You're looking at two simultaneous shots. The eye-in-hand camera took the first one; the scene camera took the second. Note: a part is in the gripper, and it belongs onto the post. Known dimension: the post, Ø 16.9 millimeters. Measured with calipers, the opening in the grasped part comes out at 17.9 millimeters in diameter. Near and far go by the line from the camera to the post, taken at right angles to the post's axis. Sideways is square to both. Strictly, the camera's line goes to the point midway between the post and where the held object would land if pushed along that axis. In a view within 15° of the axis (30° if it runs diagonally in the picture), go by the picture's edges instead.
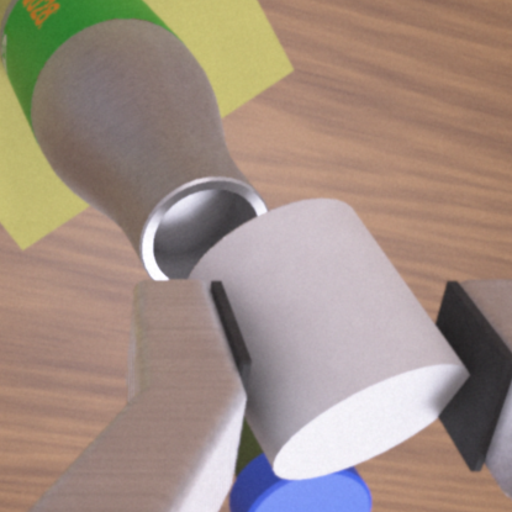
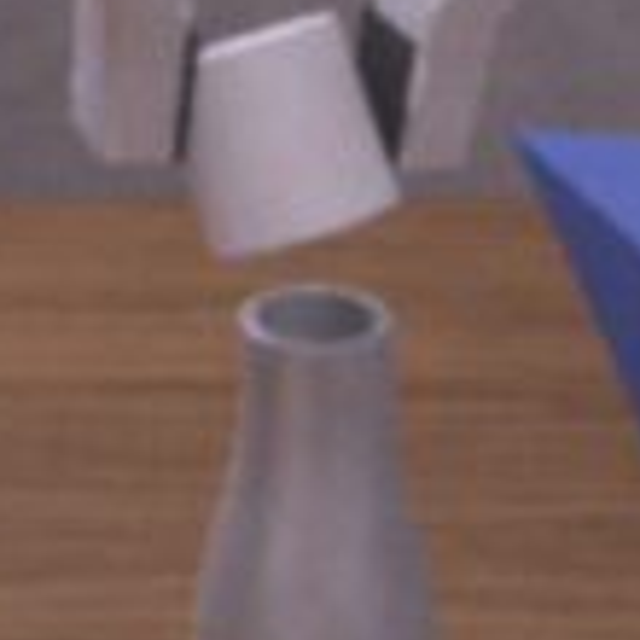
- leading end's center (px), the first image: (268, 261)
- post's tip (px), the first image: (206, 239)
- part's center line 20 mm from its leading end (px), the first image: (361, 411)
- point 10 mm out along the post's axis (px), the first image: (233, 280)
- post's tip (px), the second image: (316, 316)
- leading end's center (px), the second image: (306, 228)
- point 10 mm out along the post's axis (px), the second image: (316, 234)
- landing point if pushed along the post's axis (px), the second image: (306, 333)
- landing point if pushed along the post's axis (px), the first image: (229, 210)
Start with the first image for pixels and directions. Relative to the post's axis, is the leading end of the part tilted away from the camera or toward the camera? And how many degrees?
toward, 25°
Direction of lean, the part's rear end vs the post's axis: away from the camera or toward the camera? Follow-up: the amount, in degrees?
away, 25°
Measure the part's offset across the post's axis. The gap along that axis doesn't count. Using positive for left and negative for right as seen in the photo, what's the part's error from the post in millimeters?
-4.4 mm
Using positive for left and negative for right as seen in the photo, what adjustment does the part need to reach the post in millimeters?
+4.4 mm
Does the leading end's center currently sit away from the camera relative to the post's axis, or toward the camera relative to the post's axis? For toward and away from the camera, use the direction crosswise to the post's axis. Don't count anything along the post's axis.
toward
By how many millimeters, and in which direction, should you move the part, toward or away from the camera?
1.7 mm away from the camera
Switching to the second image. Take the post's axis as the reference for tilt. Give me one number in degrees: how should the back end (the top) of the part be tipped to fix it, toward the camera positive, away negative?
+17°
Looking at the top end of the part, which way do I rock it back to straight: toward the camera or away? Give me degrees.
Toward the camera, 17°
